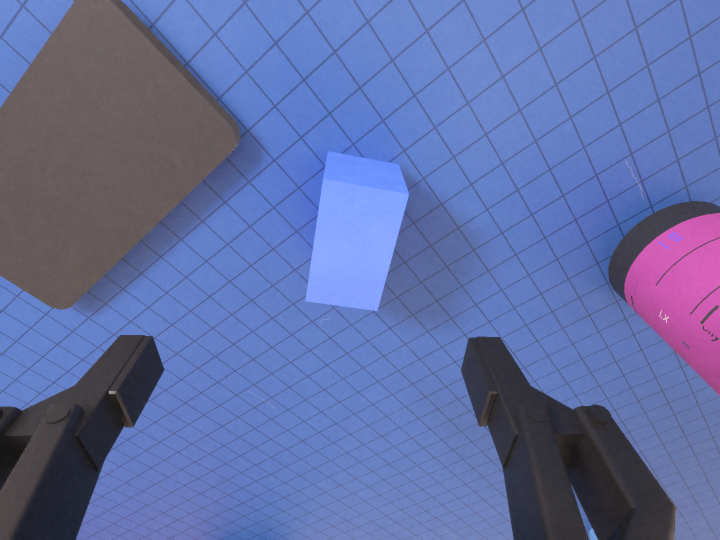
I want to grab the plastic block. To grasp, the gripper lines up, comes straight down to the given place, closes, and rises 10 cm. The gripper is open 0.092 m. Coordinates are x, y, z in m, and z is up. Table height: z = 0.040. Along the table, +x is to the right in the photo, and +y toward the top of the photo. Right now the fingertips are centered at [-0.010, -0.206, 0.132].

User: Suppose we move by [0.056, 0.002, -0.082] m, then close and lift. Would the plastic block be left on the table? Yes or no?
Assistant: Yes

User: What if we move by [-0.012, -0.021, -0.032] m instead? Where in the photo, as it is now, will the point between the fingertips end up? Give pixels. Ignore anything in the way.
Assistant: [293, 333]

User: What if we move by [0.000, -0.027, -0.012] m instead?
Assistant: [321, 383]

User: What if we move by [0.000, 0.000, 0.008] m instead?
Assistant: [311, 373]

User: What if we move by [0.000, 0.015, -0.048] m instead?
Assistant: [321, 235]

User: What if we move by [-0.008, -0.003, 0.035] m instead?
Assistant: [265, 473]

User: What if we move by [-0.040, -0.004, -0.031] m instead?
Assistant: [213, 304]

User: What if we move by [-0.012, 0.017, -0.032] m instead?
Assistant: [282, 253]

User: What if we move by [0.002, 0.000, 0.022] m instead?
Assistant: [313, 414]
